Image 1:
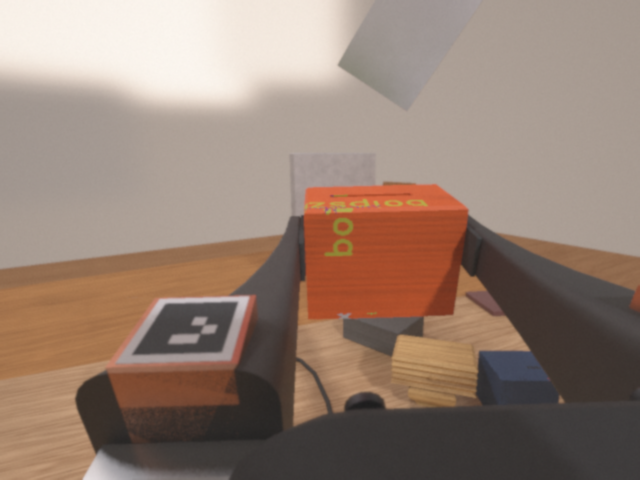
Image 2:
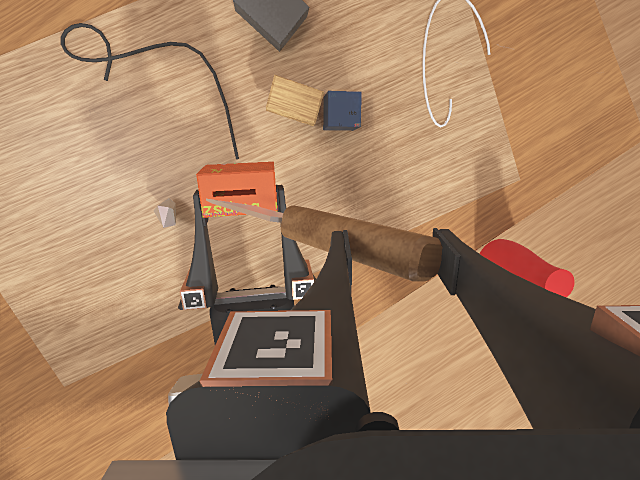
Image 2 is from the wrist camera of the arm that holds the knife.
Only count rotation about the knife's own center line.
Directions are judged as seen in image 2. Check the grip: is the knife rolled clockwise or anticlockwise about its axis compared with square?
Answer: Clockwise
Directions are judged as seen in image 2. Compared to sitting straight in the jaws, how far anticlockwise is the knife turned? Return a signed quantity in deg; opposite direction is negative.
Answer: -17
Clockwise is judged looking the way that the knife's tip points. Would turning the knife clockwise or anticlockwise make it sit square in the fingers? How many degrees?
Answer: Anticlockwise, 17 degrees
